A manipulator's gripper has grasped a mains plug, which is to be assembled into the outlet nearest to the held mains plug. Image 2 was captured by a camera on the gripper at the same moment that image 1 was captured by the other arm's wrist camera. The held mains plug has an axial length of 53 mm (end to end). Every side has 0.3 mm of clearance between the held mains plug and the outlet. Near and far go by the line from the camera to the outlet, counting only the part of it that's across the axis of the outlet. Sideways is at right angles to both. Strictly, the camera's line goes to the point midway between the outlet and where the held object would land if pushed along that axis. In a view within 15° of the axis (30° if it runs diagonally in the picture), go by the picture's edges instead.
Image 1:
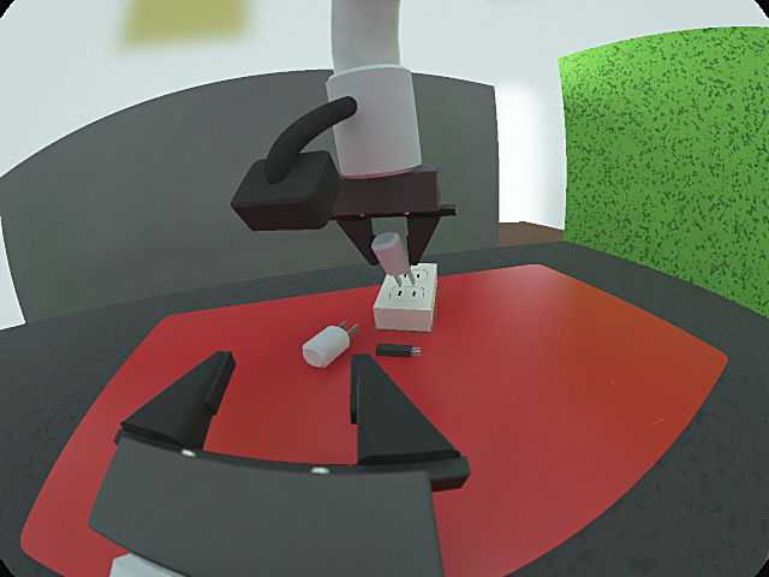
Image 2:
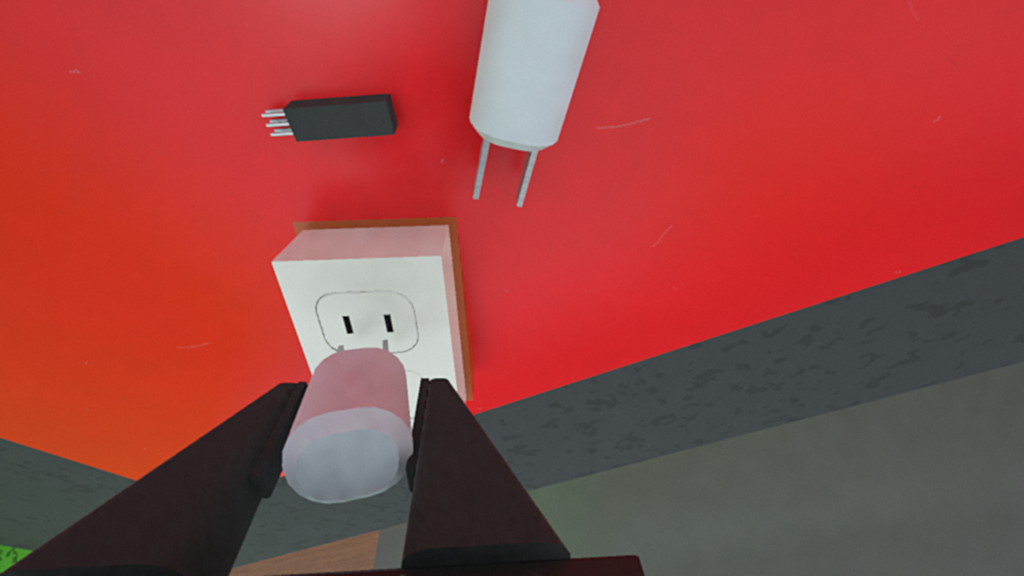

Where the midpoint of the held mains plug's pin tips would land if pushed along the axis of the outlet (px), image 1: (408, 290)

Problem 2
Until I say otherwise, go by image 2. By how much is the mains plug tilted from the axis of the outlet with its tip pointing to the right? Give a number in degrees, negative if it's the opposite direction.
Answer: -5.3

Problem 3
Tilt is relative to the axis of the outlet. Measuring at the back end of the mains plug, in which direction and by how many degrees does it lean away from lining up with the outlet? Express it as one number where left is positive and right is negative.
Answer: -5.3°
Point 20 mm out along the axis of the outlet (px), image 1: (405, 274)
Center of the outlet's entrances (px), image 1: (406, 293)

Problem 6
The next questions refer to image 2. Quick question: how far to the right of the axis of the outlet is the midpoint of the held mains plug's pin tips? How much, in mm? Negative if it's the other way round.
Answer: 2.2

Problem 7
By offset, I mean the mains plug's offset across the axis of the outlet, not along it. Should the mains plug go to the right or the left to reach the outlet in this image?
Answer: The left
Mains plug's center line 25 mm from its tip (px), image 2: (359, 390)
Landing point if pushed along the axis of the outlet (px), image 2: (370, 337)

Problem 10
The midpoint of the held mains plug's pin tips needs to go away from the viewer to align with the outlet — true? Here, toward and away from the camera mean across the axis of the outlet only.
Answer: No

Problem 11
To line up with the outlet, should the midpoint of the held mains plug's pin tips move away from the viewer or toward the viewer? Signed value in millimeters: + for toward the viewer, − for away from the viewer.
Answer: 4.6
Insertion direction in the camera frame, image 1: [0.10, 0.84, 0.54]
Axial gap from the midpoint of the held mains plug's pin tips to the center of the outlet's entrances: 7.1 mm
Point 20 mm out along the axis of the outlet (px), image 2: (349, 368)
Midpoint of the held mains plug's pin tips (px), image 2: (364, 351)
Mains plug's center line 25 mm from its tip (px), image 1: (397, 264)
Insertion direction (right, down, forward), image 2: [-0.03, -0.51, 0.86]

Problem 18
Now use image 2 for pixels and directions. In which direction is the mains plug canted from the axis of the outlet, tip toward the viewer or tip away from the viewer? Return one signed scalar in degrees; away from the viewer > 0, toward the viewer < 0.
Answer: 20.9

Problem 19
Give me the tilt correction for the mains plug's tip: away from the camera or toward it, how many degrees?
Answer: Toward the camera, 20.9°
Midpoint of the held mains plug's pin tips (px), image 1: (407, 283)

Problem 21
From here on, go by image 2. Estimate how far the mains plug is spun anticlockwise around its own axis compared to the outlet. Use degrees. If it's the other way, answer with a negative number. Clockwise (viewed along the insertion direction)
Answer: -2.3
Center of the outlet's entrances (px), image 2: (368, 324)
